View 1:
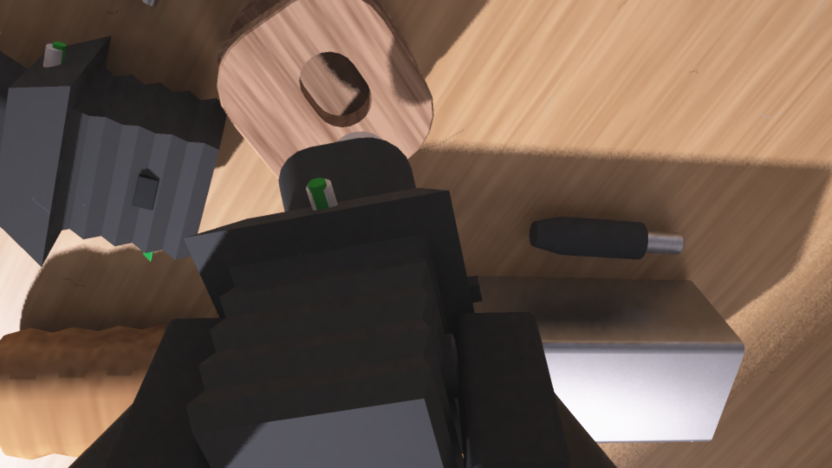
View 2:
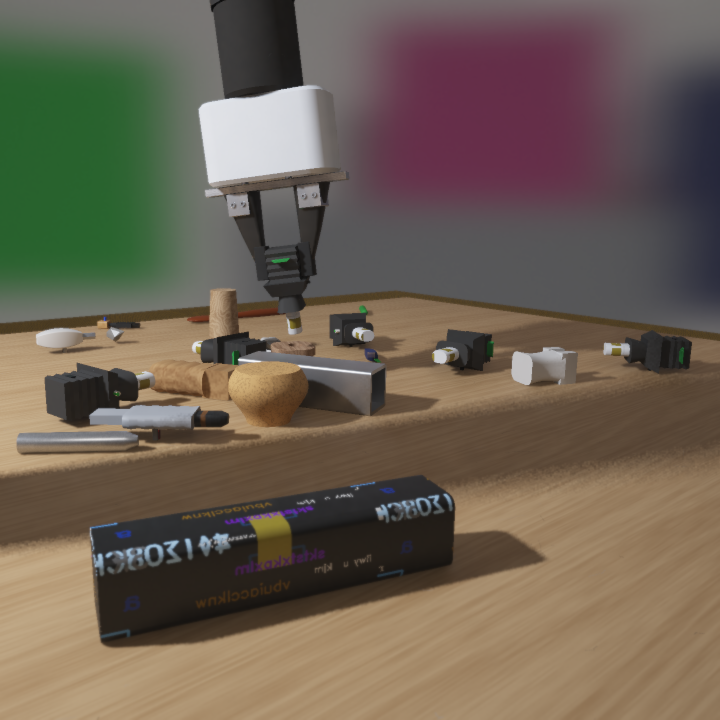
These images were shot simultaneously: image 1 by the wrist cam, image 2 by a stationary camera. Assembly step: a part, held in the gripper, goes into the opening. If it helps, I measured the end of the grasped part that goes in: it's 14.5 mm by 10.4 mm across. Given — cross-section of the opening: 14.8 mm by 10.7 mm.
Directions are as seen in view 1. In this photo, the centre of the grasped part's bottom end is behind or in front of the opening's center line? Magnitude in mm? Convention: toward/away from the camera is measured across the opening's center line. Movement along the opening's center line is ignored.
Behind, 10 mm

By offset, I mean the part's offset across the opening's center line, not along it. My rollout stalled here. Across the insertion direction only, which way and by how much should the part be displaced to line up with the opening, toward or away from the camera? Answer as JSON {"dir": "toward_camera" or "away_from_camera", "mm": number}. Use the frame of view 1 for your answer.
{"dir": "toward_camera", "mm": 10}

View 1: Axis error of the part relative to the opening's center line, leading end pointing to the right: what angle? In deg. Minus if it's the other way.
8

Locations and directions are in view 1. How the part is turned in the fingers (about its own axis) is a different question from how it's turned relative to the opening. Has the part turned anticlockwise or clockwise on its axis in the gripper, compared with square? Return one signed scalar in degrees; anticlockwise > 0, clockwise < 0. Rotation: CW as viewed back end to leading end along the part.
11

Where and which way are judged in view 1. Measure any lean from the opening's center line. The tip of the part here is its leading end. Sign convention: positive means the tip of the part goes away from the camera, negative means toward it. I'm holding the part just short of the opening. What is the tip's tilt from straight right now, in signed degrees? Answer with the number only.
-5

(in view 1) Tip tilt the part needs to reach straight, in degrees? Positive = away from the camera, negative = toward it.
+5°

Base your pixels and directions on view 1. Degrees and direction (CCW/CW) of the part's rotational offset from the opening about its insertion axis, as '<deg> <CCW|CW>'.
20 CW
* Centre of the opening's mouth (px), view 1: (336, 90)
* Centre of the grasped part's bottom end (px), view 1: (364, 166)
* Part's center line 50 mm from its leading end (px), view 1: (347, 372)
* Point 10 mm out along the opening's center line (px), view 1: (338, 109)
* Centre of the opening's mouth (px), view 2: (295, 345)
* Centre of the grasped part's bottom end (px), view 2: (295, 332)
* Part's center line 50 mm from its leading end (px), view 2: (285, 269)
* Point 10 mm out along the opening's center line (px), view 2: (295, 332)
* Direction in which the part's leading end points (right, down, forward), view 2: [0.13, 0.96, 0.25]
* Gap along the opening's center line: 12 mm
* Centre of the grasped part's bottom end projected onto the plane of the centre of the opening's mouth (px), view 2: (295, 347)
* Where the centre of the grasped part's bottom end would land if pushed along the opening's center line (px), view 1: (359, 140)
